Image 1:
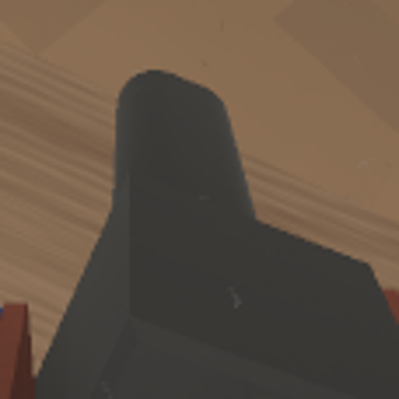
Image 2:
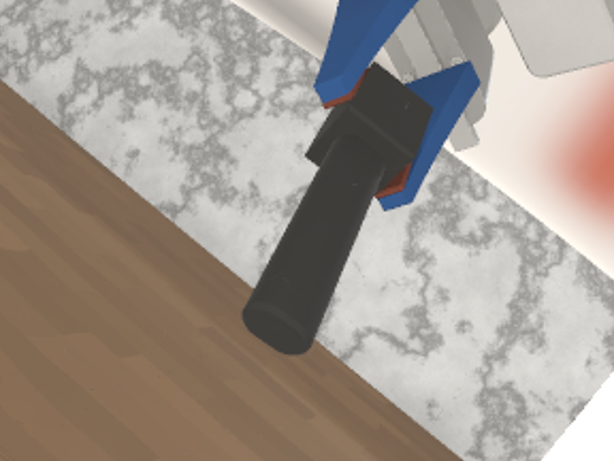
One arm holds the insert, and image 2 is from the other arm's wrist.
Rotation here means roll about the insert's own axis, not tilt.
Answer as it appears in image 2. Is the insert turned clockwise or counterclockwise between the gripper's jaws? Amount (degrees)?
25° counterclockwise
